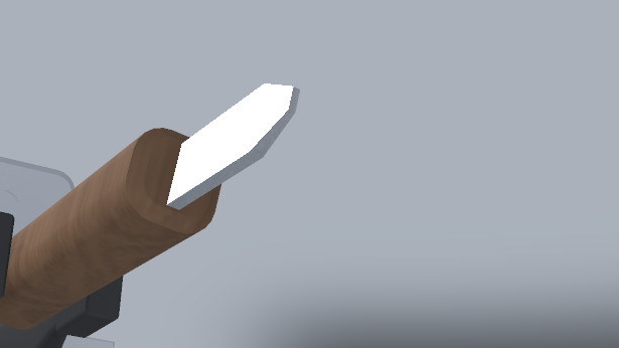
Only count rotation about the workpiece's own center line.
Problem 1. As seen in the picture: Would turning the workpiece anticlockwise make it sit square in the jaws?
yes
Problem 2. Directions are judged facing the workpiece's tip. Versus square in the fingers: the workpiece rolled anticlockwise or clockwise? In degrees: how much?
8° clockwise
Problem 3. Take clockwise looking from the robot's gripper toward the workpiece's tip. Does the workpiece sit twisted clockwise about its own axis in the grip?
no
